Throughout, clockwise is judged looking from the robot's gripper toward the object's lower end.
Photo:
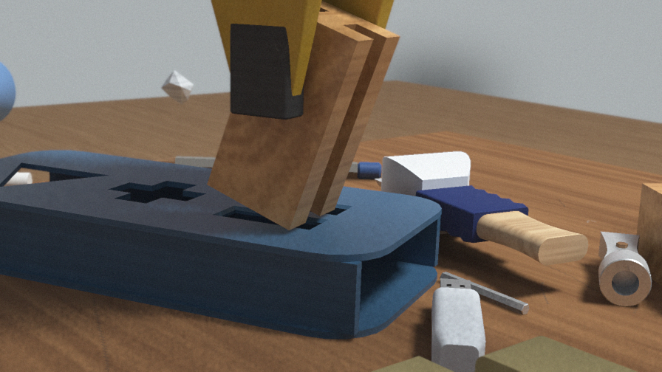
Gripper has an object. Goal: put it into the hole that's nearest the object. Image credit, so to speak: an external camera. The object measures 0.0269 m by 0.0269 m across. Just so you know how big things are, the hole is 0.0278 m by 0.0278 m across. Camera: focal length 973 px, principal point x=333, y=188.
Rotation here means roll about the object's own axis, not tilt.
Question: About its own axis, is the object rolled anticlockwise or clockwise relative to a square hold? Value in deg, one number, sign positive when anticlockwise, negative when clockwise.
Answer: 3
